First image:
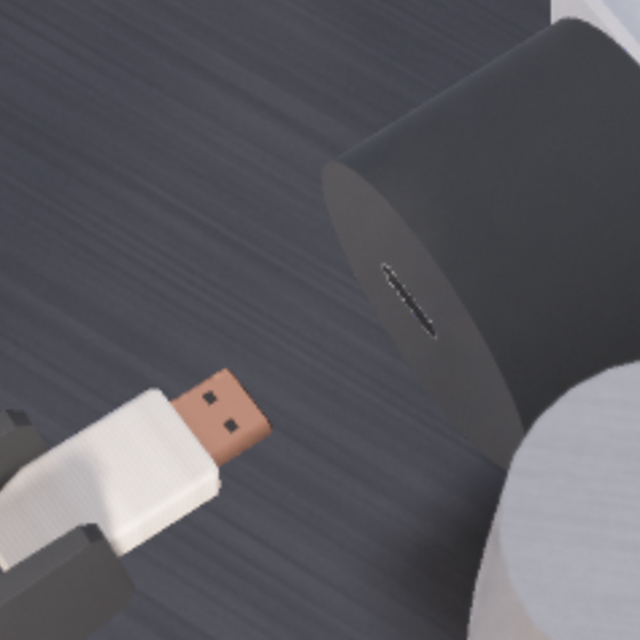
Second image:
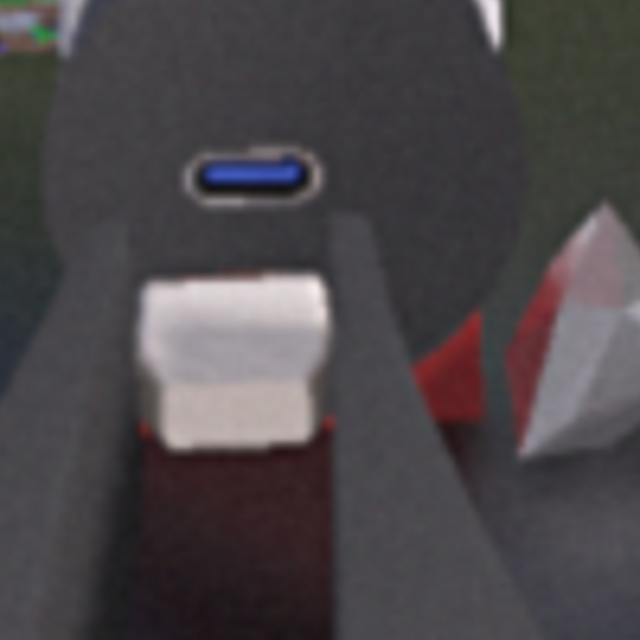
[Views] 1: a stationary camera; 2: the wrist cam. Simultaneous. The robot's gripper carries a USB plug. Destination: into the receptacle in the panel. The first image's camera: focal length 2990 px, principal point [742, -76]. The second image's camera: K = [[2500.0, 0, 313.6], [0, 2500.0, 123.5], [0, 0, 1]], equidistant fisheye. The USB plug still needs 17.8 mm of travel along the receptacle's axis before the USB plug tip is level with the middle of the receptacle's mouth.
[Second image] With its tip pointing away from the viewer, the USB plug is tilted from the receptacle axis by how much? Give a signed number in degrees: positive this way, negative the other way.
5
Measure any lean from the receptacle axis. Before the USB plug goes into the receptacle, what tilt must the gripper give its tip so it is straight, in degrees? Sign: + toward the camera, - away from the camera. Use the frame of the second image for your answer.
+5°
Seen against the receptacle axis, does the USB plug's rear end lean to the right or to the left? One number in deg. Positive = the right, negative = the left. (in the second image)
1
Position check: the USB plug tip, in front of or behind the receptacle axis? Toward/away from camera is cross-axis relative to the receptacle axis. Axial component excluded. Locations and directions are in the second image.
Behind
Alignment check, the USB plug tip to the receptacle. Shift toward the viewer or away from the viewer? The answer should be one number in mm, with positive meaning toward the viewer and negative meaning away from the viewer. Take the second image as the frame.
2.5
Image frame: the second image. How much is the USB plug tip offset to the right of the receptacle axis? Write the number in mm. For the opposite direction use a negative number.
-1.3
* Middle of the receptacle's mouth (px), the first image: [409, 301]
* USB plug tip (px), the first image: [249, 399]
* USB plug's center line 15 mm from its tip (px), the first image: [116, 483]
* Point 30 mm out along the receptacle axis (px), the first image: [146, 471]
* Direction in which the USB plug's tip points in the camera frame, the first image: [0.77, -0.46, 0.45]
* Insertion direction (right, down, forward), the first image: [0.79, -0.49, 0.37]
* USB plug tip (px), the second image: [231, 290]
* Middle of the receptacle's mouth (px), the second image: [253, 177]
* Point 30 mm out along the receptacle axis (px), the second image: [252, 317]
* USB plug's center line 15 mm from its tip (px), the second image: [234, 351]
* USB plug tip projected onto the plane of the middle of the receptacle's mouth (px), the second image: [234, 210]
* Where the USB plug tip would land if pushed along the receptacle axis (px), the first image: [402, 301]
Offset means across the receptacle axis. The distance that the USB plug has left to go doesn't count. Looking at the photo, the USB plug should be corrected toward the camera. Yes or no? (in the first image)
Yes
